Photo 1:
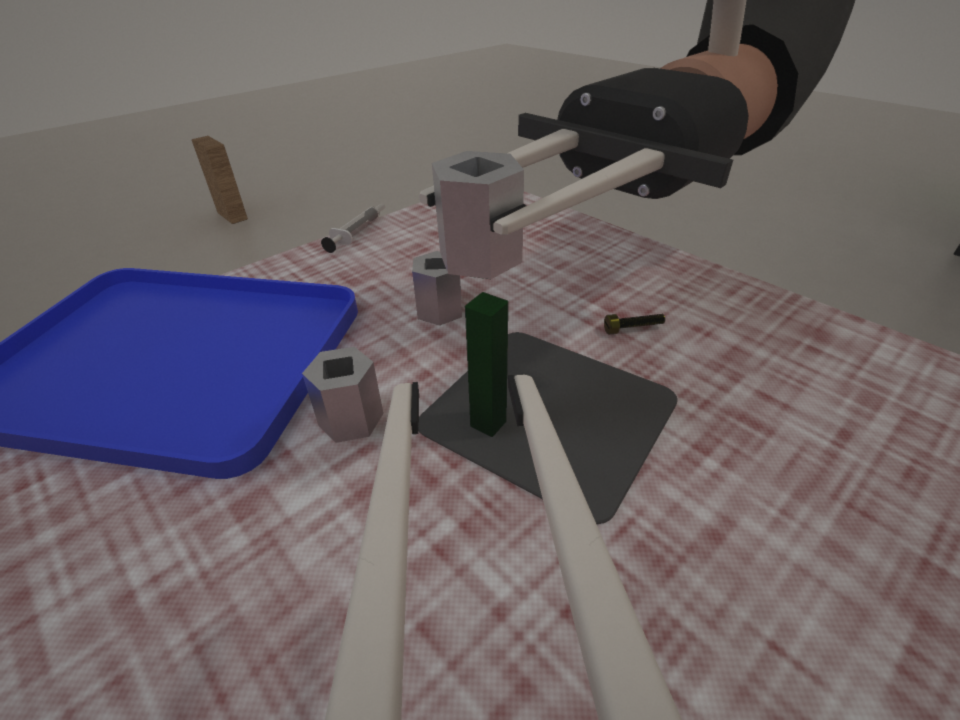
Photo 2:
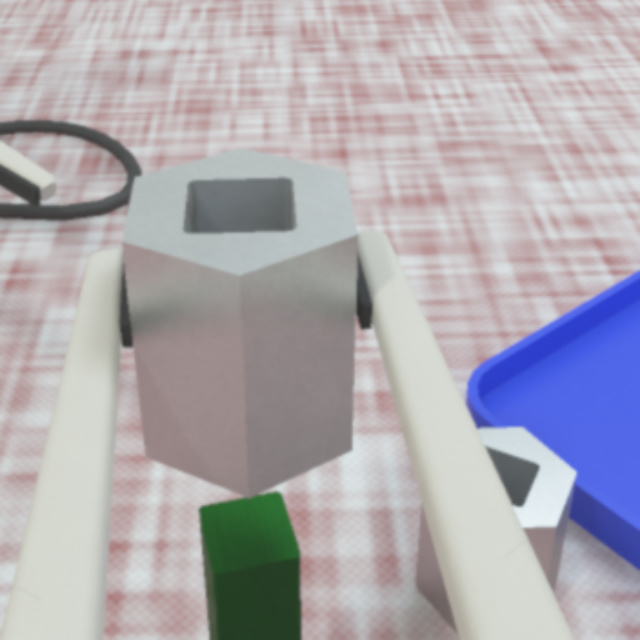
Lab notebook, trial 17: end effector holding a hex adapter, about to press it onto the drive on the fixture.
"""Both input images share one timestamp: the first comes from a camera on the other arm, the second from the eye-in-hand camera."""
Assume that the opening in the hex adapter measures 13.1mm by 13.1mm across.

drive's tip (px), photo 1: (486, 303)
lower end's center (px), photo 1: (480, 258)
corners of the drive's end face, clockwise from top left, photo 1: (463, 306), (482, 291), (509, 301), (491, 316)
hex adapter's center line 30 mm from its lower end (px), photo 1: (477, 175)
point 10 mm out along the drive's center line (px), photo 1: (486, 281)
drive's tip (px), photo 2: (248, 530)
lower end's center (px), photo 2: (248, 415)
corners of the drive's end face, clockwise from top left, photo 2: (197, 506), (280, 490), (302, 556), (212, 575)
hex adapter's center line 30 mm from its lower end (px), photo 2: (241, 224)
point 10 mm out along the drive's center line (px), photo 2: (245, 480)
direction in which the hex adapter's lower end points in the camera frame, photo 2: [0.02, 0.87, 0.49]
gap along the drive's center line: 20 mm
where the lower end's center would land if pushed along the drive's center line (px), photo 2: (253, 519)
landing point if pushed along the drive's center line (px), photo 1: (481, 305)
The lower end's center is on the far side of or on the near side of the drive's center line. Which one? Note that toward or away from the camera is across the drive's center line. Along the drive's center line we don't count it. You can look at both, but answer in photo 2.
far side
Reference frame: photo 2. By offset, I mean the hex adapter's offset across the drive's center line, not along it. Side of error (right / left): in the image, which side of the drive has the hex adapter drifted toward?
Right
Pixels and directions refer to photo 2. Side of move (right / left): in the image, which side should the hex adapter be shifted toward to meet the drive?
Left
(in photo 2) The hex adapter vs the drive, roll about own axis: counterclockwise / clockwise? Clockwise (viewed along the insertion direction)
clockwise
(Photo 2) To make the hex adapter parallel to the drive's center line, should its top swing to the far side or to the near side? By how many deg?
near side, 1°
